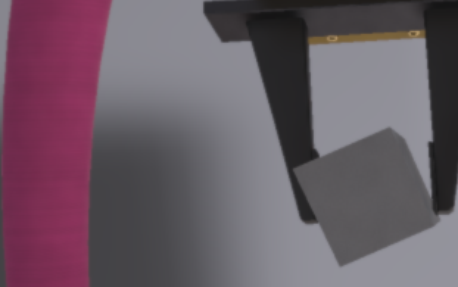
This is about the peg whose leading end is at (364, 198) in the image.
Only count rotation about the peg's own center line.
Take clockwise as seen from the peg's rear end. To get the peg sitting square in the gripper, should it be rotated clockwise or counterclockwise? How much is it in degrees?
19.0° counterclockwise

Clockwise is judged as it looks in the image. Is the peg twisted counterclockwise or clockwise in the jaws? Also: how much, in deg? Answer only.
19.0° counterclockwise

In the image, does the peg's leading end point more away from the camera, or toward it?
Toward
